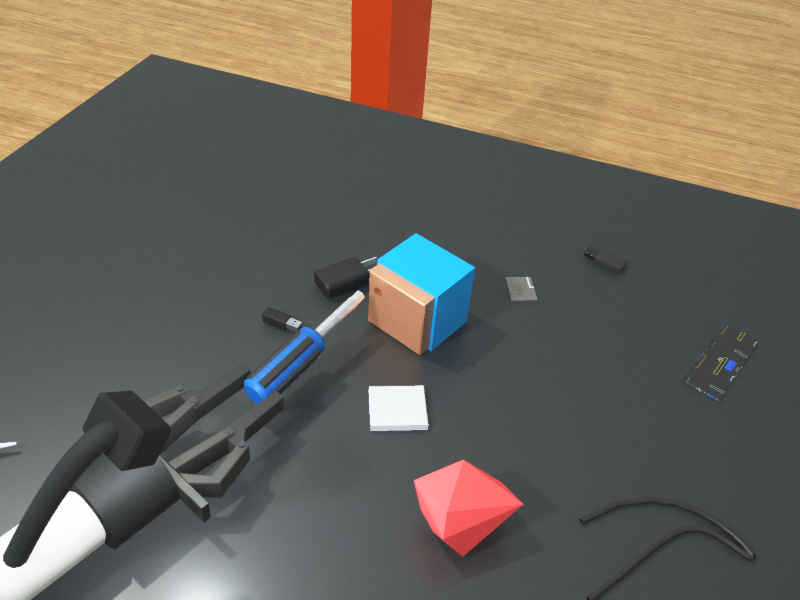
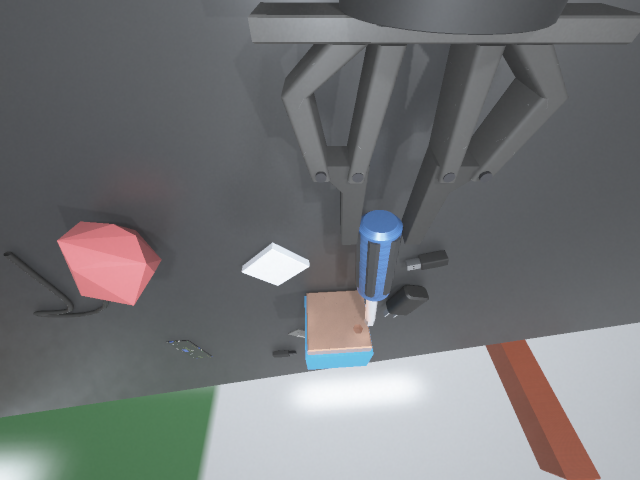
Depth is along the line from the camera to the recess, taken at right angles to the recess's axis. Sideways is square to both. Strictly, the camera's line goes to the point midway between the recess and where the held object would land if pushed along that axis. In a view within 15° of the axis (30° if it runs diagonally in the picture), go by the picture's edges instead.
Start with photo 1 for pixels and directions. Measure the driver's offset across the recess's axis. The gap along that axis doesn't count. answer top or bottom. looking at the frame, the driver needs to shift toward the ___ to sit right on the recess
bottom

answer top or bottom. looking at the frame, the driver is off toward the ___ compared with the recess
top

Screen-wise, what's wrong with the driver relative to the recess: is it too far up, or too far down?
It's too far up on the screen.

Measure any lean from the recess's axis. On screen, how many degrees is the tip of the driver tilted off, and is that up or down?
7°, up

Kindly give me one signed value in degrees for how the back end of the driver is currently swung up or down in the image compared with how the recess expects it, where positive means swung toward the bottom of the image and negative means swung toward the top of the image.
+7°

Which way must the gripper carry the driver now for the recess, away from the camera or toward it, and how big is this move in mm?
Toward the camera, 7.5 mm.

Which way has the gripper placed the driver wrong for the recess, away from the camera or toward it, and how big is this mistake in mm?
Away from the camera, 7.5 mm.
